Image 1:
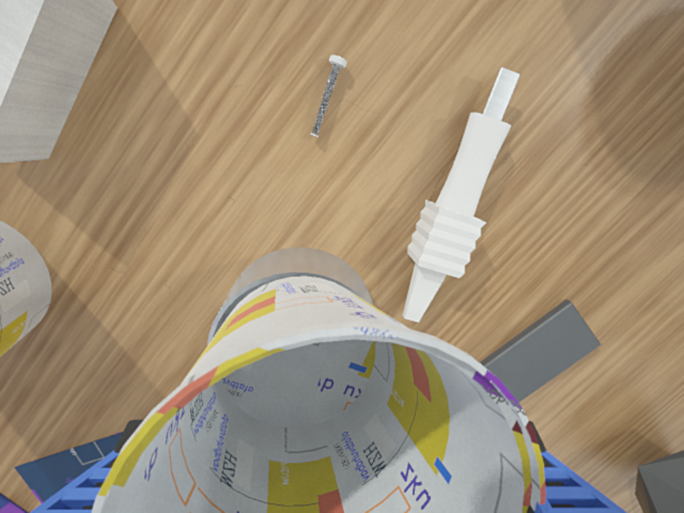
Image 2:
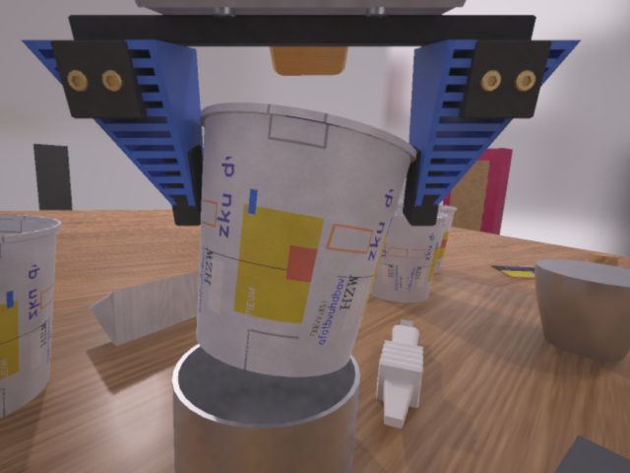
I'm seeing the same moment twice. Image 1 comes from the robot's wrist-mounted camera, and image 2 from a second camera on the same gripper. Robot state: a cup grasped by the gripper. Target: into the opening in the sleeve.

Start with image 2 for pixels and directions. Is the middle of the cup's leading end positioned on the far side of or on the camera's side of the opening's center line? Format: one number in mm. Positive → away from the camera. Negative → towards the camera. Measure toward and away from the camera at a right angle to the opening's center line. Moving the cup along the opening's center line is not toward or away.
4
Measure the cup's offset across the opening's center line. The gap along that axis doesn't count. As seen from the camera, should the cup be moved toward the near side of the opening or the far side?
near
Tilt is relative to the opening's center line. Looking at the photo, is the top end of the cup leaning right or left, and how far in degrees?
Right, 8°
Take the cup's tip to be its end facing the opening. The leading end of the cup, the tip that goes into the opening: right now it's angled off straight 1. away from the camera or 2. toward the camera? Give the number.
2
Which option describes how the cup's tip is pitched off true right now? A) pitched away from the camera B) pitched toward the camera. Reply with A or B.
B
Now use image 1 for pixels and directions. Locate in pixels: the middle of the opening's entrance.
[297, 355]
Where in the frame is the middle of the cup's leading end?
[300, 355]
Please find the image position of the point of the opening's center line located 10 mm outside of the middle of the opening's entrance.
[296, 373]
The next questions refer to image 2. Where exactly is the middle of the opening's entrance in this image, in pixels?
[269, 364]
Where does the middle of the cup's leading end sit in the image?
[275, 340]
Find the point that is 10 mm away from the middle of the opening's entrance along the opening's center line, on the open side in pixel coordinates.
[270, 336]
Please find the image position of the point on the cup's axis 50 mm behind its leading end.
[301, 191]
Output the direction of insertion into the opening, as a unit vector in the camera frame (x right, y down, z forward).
[-0.05, 0.98, 0.19]
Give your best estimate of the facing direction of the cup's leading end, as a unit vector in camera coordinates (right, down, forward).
[-0.18, 0.98, 0.07]
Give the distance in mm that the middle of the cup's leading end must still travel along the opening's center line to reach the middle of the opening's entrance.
7 mm
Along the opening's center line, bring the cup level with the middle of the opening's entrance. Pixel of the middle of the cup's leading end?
[274, 358]
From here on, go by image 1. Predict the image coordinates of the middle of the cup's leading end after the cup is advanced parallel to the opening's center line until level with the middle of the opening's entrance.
[300, 344]
